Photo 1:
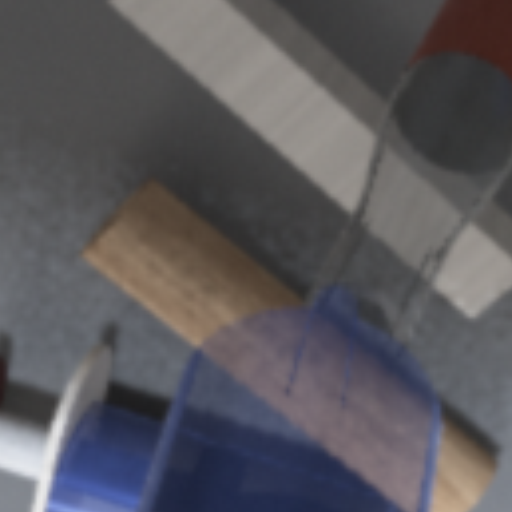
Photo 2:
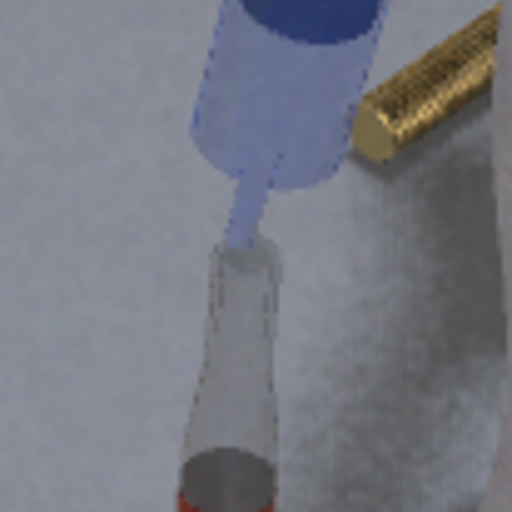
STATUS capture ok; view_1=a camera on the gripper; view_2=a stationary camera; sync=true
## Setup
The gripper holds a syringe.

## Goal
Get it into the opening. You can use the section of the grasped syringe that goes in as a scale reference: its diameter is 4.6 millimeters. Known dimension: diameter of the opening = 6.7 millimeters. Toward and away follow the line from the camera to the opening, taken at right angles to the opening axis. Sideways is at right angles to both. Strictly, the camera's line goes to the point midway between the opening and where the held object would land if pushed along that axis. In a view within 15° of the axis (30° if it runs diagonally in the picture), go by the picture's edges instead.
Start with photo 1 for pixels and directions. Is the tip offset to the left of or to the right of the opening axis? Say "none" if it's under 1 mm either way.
Left

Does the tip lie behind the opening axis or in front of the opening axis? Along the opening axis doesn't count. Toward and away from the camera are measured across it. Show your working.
Photo 1: tip at [336, 304], opening at [354, 326]
Photo 2: tip at [238, 241], opening at [247, 256]
Let g be the gap along the axis, d the offset away from photo 1's camera, and s the offset to the right in photo 1
s ≈ -2.2 mm
In photo 1 it looks -1.2 mm out along the axis: 0.58 g + 0.82 d + 0.01 s = -1.2
In photo 2 it looks 2.0 mm out along the axis: 0.73 g - 0.62 d - 0.27 s = 2.0
Solving: g = 0.4 mm, d = -1.7 mm
Final answer: In front

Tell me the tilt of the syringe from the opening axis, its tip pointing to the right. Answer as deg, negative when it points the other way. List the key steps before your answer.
Tip at [336, 304]
30 mm back along its center line: [291, 500]
If it were straight, that would be at [231, 503]
The difference has a component of 51.7 px to the right
At about 13.72 px/mm, that's 51.7 / 13.72 = 3.8 mm
Its back end leans asin(3.8 / 30) = 7° that way, so its tip points to the left
Final answer: -7

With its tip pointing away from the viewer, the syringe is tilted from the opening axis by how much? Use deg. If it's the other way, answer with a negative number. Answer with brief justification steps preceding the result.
Tip at [336, 304]
30 mm back along its center line: [291, 500]
If it were straight, that would be at [231, 503]
The difference has a component of 25.0 px toward the viewer
At about 10.06 px/mm, that's 25.0 / 10.06 = 2.5 mm
Its back end leans asin(2.5 / 30) = 5° that way, so its tip points away from the viewer
Final answer: +5
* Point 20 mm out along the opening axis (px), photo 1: [289, 454]
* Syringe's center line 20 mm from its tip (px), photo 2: [270, 128]
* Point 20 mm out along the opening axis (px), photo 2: [256, 143]
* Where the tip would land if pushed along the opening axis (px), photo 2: [238, 243]
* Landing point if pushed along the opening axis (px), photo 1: [338, 301]

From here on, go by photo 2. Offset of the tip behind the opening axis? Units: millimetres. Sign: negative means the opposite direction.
+2.4

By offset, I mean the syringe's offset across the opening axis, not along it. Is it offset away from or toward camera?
Away
